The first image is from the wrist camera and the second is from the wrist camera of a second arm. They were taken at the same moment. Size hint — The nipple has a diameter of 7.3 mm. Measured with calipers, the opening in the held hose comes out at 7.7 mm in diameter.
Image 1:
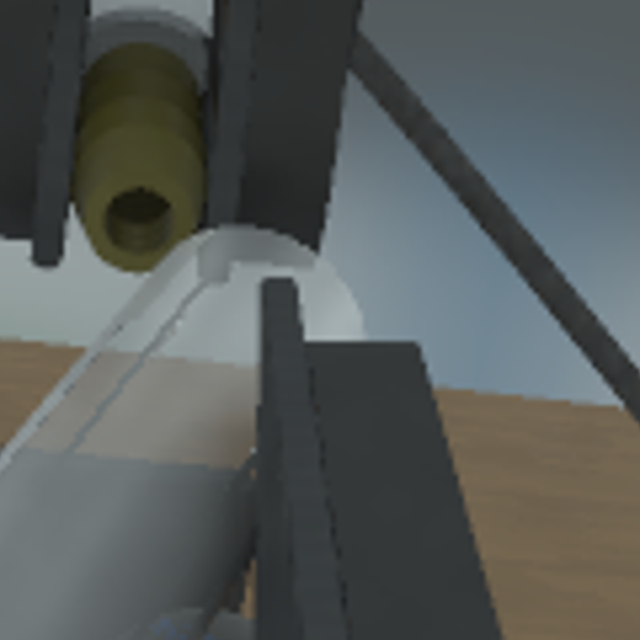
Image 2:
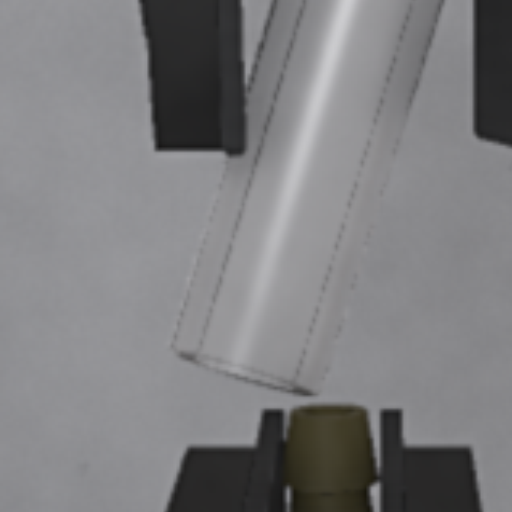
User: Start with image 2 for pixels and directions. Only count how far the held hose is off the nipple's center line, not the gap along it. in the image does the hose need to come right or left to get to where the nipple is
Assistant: right
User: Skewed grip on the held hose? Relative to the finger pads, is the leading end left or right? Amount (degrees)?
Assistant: left, 18.6°
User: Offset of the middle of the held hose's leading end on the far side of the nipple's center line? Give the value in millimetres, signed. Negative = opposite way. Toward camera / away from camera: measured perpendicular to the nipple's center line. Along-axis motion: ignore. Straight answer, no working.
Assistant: 5.1
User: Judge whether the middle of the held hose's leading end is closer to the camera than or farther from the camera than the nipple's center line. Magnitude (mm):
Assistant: farther, 5.1 mm
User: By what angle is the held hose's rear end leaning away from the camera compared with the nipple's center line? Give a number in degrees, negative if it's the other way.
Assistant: 4.9
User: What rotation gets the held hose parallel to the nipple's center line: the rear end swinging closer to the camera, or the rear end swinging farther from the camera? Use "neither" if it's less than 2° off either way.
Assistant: closer
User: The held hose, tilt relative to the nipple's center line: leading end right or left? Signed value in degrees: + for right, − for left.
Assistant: -18.5
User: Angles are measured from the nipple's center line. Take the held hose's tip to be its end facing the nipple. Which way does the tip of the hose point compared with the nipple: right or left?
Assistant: Left
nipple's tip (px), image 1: [139, 221]
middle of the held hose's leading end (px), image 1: [253, 332]
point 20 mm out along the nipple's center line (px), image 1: [138, 363]
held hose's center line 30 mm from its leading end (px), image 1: [48, 616]
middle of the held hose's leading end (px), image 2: [244, 373]
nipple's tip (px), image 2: [328, 410]
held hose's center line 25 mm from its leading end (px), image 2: [344, 47]
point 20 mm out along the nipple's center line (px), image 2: [322, 129]
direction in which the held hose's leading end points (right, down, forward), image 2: [-0.30, 0.95, 0.10]
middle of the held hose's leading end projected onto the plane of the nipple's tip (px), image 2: [245, 399]
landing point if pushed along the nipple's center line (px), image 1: [252, 318]
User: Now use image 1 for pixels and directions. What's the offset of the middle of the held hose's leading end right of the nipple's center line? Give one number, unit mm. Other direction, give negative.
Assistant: 5.5
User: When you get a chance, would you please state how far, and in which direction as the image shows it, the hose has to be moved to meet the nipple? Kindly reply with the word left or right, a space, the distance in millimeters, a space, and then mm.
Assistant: left 5.5 mm
